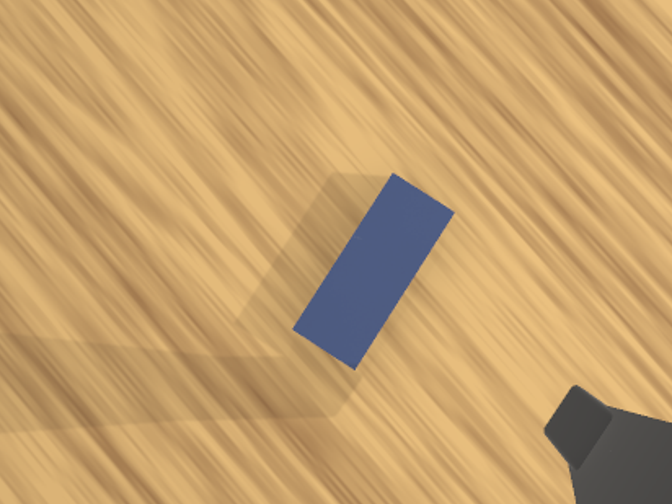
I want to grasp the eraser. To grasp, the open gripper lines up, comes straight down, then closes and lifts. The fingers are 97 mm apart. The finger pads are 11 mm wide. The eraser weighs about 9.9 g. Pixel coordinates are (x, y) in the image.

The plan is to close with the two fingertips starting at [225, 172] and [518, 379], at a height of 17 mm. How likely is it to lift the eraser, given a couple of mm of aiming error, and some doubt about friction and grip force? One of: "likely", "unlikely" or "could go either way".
unlikely
